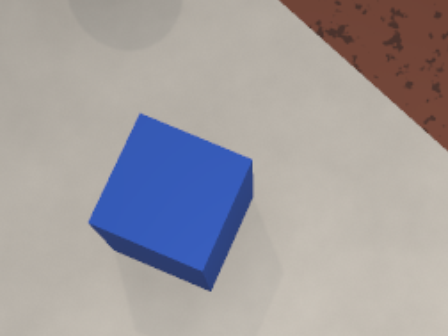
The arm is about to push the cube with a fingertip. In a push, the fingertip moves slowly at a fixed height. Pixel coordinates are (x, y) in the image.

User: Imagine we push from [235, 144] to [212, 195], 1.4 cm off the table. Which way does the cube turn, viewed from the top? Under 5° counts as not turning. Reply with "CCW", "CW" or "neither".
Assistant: CW
